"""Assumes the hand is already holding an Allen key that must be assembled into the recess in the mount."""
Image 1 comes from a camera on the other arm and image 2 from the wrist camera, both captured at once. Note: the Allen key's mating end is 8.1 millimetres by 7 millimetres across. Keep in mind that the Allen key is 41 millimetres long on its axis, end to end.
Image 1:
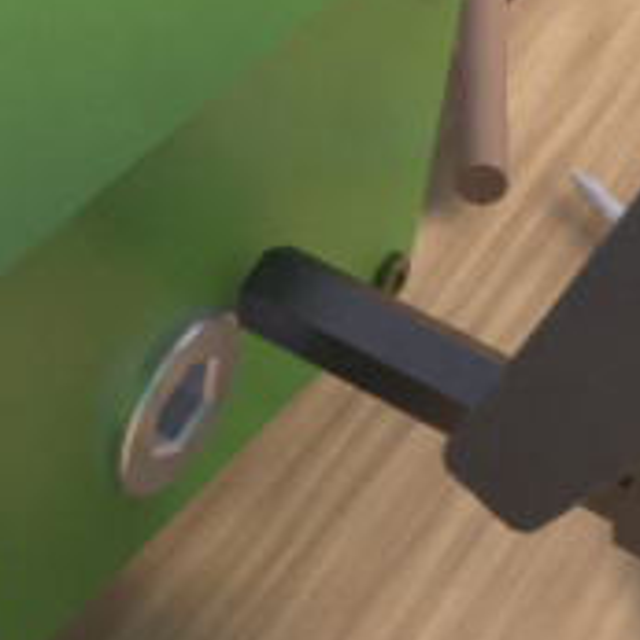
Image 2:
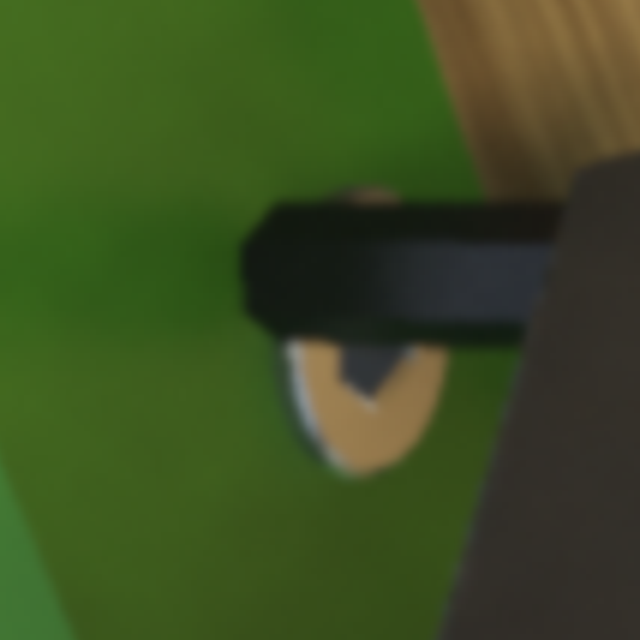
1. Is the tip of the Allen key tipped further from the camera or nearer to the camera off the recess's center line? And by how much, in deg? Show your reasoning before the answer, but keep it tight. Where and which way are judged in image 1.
Tip at [260, 282]
30 mm back along its center line: [584, 450]
If it were straight, that would be at [586, 448]
The difference has a component of 0.6 px nearer to the camera
At about 3.06 px/mm, that's 0.6 / 3.06 = 0.2 mm
Its rear end leans asin(0.2 / 30) = 0° that way
Final answer: 0°

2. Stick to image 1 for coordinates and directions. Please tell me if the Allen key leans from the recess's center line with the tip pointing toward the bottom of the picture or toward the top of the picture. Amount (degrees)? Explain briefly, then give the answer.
Tip at [260, 282]
30 mm back along its center line: [584, 450]
If it were straight, that would be at [586, 448]
The difference has a component of 2.6 px toward the bottom of the picture
At about 13.02 px/mm, that's 2.6 / 13.02 = 0.2 mm
Its rear end leans asin(0.2 / 30) = 0° that way
Final answer: 0°

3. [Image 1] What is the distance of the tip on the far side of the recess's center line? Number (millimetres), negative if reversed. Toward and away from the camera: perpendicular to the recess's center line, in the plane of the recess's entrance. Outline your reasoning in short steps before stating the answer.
Image 1: tip at [260, 282], recess at [185, 407]
Image 2: tip at [271, 271], recess at [376, 329]
Let g be the gap along the axis, d the offset away from image 1's camera, and s the offset downward in image 1
s ≈ -11.9 mm
In image 1 it looks 0.4 mm out along the axis: 0.93 g + 0.36 d + 0.01 s = 0.4
In image 2 it looks -3.1 mm across the axis (down is positive): -0.99 d + 0.17 s = -3.1
Solving: g = 0.1 mm, d = 1.1 mm
Final answer: +1.1
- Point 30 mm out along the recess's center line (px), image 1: [507, 581]
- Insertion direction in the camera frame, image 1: [-0.79, -0.45, 0.42]
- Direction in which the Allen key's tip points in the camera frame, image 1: [-0.79, -0.45, 0.42]
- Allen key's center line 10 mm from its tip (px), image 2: [421, 274]
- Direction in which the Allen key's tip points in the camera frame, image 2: [-0.89, 0.06, 0.46]
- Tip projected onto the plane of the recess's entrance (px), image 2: [268, 271]
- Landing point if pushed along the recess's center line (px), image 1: [258, 281]
